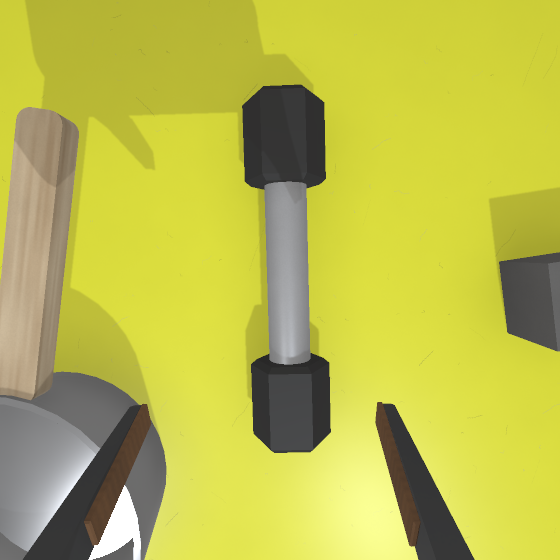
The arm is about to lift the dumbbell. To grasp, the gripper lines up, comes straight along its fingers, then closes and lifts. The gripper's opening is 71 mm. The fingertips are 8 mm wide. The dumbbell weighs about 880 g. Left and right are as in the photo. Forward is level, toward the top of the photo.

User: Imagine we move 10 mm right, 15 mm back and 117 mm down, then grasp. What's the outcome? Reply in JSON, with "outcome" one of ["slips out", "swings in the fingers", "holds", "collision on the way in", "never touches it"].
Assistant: {"outcome": "swings in the fingers"}

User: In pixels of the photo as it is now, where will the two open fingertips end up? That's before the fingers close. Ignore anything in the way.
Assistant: [235, 357] and [350, 356]

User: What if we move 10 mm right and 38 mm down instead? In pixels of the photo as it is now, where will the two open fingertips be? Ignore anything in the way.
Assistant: [207, 374] and [379, 373]

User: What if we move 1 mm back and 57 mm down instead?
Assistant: [195, 364] and [348, 362]
